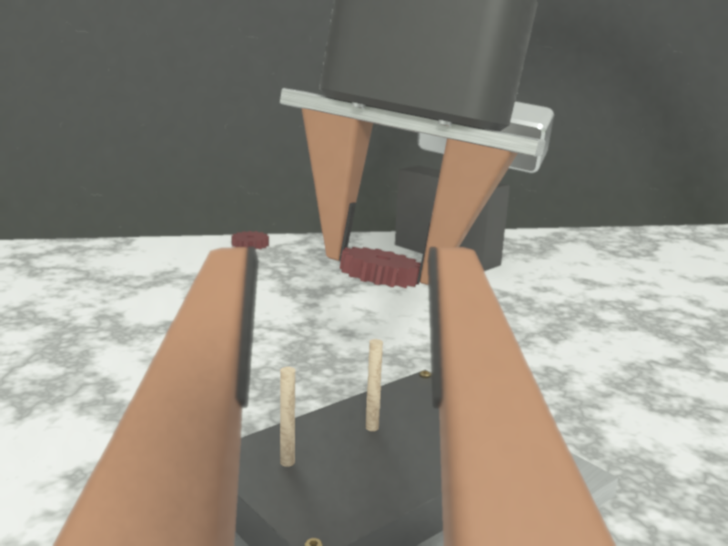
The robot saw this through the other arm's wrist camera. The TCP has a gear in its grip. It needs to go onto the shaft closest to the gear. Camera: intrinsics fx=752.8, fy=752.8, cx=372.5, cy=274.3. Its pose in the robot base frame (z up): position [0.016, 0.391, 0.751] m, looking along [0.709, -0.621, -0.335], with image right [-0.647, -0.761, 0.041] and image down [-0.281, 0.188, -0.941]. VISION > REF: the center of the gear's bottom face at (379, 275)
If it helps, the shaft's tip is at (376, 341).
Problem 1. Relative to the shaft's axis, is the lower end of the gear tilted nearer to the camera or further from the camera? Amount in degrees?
nearer, 6 degrees
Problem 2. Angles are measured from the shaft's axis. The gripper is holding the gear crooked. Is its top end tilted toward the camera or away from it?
away
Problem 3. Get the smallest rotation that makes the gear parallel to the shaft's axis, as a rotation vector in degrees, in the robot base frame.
[-10, 1, 0]
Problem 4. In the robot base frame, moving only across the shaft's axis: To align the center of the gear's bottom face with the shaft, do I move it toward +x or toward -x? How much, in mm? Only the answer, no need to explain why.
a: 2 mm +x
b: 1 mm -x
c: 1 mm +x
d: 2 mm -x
b
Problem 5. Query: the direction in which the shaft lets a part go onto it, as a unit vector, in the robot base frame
[0.00, 0.00, -1.00]
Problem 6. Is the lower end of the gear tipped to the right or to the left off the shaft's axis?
left
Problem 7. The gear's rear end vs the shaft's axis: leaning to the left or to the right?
right
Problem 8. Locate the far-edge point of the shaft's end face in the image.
(376, 339)
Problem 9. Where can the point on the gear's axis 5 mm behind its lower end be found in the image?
(381, 263)
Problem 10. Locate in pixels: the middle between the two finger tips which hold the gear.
(380, 271)
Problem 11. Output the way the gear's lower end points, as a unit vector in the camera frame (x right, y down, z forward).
[-0.19, 0.96, 0.23]
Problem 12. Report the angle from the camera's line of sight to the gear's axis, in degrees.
77 degrees
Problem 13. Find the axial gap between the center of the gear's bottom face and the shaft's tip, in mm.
29 mm
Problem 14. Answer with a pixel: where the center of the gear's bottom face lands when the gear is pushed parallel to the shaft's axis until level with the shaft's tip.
(376, 340)
